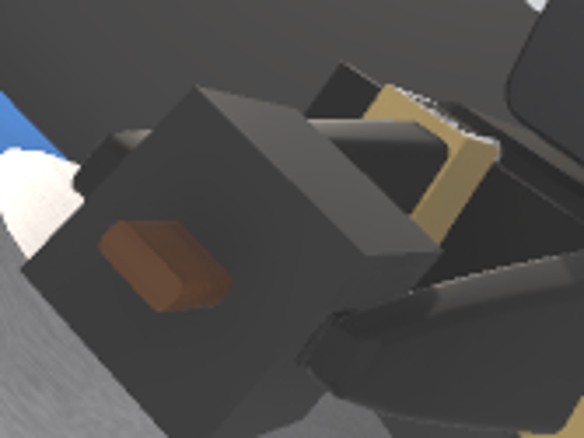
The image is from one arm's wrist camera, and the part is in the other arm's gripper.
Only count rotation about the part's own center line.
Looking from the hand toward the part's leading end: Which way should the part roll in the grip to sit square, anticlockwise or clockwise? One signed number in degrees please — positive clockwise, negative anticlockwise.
8
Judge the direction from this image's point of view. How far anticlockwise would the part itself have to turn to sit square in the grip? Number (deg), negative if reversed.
8
